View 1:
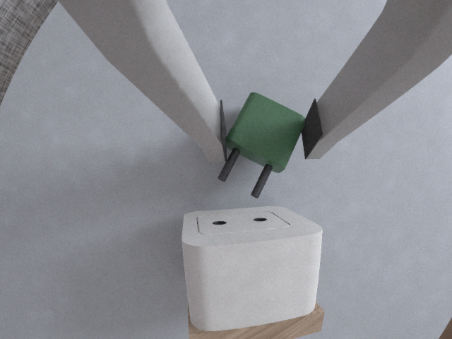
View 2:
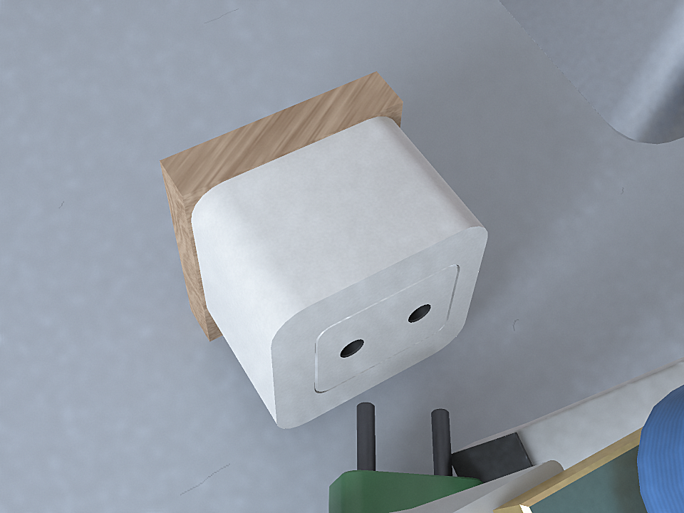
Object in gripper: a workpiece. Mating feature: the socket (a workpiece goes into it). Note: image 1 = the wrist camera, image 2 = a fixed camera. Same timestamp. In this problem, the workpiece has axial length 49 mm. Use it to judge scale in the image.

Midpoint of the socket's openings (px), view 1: (240, 221)
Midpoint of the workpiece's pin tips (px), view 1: (237, 188)
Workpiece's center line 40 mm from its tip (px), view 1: (270, 123)
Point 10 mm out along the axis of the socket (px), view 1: (239, 200)
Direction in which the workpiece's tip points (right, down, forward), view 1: [-0.46, 0.88, -0.15]
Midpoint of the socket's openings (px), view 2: (386, 330)
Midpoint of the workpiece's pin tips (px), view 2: (403, 407)
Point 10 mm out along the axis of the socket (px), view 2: (409, 363)
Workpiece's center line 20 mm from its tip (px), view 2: (405, 490)
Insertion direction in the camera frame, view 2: [-0.52, -0.71, 0.48]
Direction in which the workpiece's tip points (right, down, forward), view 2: [0.00, -0.88, 0.47]
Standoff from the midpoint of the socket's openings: 13 mm
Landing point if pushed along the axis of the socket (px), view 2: (374, 366)
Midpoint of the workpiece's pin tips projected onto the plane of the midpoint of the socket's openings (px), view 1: (238, 213)
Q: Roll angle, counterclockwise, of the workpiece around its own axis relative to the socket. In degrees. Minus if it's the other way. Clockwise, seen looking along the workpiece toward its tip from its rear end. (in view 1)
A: -12
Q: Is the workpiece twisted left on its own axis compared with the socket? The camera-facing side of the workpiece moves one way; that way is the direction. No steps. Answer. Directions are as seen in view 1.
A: Yes
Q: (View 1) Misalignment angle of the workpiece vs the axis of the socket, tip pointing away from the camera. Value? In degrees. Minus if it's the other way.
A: -14
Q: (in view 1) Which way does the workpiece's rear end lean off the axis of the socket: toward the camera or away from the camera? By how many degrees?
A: Away, 14 deg
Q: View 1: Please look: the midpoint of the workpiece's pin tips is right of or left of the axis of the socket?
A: Left
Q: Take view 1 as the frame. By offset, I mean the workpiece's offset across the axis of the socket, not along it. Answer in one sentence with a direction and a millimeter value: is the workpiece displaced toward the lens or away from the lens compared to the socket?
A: It is displaced 16 mm away from the lens.
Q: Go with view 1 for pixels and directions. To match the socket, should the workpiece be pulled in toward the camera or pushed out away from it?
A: Pulled in
